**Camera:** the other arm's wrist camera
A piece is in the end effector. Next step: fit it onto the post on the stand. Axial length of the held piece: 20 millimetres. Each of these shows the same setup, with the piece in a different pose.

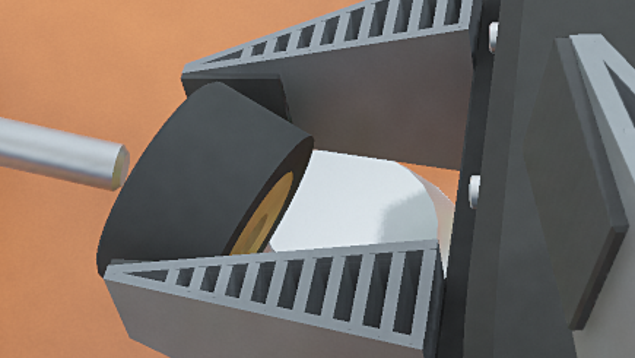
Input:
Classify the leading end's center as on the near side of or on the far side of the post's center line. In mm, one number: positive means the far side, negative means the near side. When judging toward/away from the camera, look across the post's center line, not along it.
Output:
0.1

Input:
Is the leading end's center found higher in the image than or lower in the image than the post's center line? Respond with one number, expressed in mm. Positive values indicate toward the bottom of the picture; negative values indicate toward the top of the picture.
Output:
0.1

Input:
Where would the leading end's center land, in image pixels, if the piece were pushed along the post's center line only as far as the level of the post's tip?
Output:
(125, 169)

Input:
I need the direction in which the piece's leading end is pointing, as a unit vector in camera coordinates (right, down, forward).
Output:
[-0.84, -0.49, 0.25]

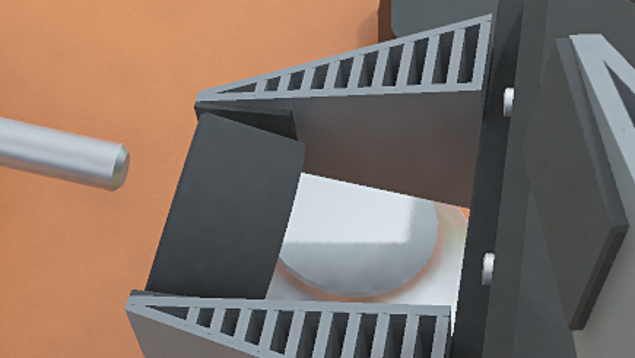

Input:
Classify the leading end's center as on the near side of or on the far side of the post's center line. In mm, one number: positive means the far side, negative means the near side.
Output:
7.6

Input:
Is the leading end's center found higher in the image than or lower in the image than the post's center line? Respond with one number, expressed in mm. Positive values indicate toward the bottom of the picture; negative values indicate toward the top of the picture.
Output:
6.6

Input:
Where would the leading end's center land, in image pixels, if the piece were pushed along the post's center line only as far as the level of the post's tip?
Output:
(124, 205)

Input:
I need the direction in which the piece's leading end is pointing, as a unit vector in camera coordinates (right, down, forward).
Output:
[-0.95, -0.30, 0.01]

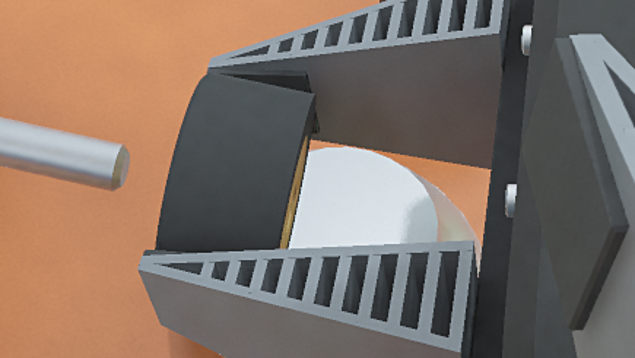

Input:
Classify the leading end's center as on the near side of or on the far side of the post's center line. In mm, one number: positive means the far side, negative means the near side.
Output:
0.0

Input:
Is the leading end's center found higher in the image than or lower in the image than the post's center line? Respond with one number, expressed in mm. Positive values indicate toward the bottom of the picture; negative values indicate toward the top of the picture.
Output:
0.0

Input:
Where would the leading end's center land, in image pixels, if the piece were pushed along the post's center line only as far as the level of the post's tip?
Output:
(125, 169)

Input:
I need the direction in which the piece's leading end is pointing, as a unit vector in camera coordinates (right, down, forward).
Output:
[-0.97, -0.20, 0.13]

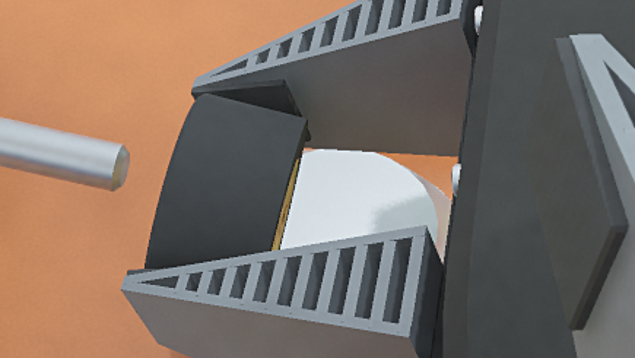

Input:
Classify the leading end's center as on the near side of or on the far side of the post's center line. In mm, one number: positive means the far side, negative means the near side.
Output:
3.4

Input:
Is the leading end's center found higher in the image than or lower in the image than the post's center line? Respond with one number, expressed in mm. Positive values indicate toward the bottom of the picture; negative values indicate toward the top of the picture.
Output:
3.7

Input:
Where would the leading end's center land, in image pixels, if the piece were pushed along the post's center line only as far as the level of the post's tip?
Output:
(124, 189)

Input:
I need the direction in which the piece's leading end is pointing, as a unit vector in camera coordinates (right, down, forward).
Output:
[-0.96, -0.24, 0.12]

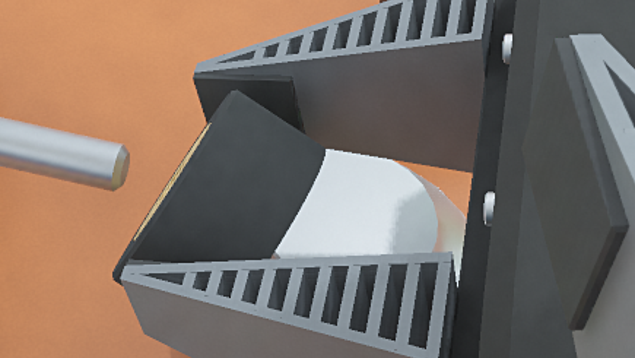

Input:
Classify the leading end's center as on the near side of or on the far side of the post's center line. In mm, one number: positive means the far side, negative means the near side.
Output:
2.3

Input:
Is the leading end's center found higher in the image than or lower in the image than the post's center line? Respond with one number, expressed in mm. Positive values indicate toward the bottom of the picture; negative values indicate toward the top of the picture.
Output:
0.3

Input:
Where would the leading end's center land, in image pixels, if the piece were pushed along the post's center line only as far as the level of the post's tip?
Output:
(127, 171)

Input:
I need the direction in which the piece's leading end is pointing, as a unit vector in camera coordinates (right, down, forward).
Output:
[-0.84, -0.55, -0.01]

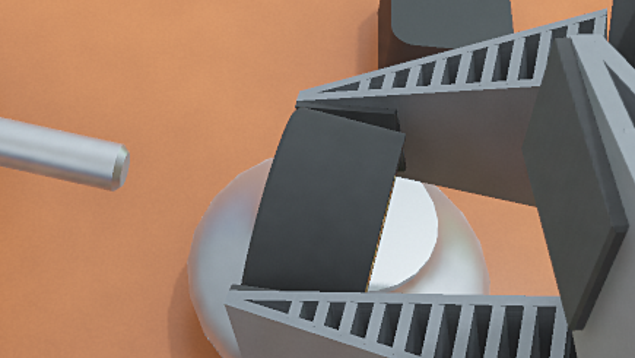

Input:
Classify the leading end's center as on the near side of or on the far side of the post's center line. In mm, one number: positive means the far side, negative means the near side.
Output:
2.1

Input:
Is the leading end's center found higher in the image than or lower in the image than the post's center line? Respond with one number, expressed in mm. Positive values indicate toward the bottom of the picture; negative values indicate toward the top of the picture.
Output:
2.5

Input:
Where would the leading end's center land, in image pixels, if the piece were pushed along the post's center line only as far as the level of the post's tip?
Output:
(124, 183)

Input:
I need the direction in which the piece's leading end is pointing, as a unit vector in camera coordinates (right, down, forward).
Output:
[-0.96, -0.24, 0.17]

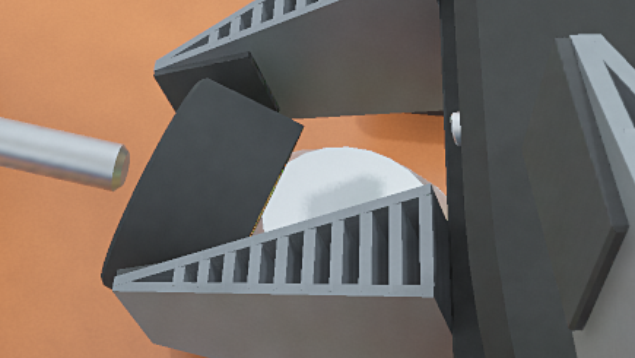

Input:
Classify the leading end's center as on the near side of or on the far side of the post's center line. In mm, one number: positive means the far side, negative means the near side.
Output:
-2.7

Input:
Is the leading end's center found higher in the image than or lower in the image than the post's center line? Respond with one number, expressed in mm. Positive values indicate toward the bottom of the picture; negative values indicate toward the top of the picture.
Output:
0.6

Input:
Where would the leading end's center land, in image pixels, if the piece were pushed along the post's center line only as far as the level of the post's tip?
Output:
(121, 171)

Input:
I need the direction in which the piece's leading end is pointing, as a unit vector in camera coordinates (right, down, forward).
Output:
[-0.89, -0.44, 0.10]

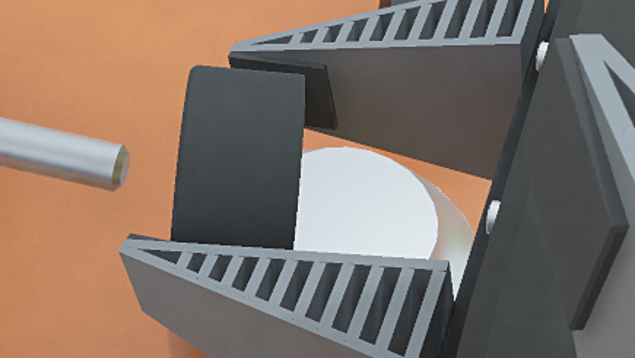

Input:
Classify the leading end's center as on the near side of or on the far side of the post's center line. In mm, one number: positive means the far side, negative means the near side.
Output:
-4.1

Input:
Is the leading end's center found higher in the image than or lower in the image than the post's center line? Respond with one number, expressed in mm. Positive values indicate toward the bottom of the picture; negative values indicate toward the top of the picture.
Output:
-0.4

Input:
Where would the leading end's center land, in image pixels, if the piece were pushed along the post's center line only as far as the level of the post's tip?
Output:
(121, 166)

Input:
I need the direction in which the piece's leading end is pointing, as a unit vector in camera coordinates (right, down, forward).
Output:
[-1.00, -0.09, 0.02]
